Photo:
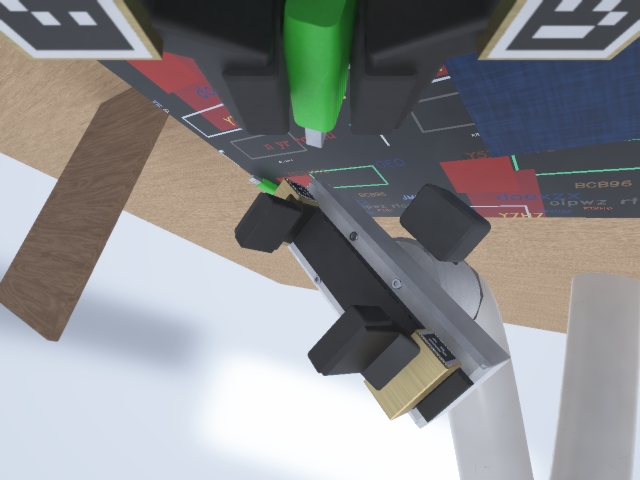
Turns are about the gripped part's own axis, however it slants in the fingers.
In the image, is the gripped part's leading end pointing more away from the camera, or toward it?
away
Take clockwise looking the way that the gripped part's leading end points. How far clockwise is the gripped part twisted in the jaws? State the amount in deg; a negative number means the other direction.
16.5
